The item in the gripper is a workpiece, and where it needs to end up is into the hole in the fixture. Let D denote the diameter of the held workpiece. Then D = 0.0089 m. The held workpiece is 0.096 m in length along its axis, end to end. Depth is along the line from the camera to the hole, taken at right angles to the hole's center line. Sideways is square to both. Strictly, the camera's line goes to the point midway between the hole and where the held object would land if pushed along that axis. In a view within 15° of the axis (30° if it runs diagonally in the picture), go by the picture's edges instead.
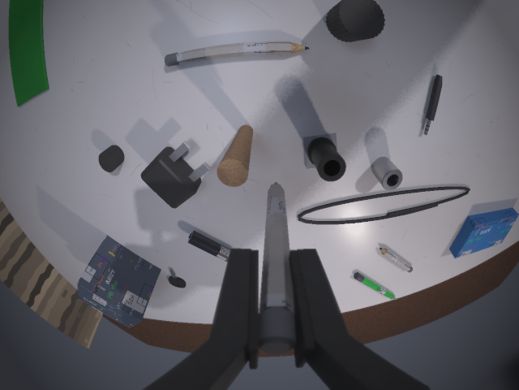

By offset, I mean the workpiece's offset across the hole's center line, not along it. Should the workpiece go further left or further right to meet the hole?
right
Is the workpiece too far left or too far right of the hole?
left
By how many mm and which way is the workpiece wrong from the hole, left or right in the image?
35.1 mm left
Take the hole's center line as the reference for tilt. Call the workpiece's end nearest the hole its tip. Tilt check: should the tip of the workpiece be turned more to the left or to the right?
right
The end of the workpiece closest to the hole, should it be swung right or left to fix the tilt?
It should be swung right.
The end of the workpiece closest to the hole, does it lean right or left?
It leans left.
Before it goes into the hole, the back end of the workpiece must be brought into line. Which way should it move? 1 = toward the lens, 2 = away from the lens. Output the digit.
2
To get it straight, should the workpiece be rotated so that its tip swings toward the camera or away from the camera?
Toward the camera
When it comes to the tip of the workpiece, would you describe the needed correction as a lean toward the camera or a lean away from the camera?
Toward
